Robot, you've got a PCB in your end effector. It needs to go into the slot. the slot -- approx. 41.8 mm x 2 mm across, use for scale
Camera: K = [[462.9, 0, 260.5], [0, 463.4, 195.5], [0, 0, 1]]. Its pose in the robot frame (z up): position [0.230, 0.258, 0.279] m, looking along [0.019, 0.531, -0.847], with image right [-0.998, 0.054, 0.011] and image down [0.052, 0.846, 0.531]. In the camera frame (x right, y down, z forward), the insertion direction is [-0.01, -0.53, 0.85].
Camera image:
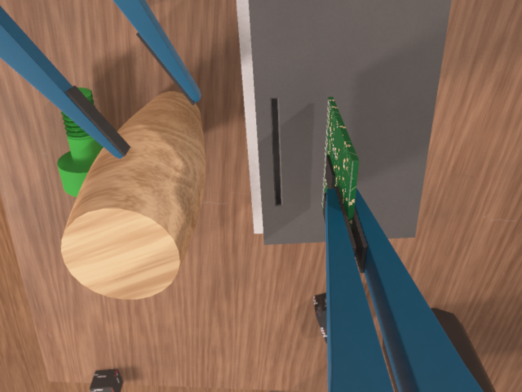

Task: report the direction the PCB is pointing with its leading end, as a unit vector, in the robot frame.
[0.00, 0.00, -1.00]
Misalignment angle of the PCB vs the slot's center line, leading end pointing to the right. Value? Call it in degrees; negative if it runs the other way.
0
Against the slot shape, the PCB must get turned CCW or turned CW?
CCW
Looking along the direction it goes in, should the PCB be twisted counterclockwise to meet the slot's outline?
Yes.
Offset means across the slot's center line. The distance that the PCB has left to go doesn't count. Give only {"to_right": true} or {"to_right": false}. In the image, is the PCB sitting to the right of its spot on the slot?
{"to_right": true}
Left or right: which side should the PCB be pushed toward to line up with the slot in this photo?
left
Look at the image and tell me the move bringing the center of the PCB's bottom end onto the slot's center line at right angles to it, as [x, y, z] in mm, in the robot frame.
[16.9, 2.0, 0.0]
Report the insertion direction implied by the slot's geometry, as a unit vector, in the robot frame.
[0.00, 0.00, -1.00]
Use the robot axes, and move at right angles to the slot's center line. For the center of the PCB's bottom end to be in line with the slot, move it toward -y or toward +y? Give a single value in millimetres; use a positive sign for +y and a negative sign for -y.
+2.0
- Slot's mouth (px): (276, 155)
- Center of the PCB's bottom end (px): (326, 155)
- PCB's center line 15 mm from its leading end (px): (333, 177)
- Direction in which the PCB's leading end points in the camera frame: [-0.01, -0.53, 0.85]
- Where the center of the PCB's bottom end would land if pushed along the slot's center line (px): (324, 148)
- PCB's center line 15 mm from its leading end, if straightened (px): (333, 177)
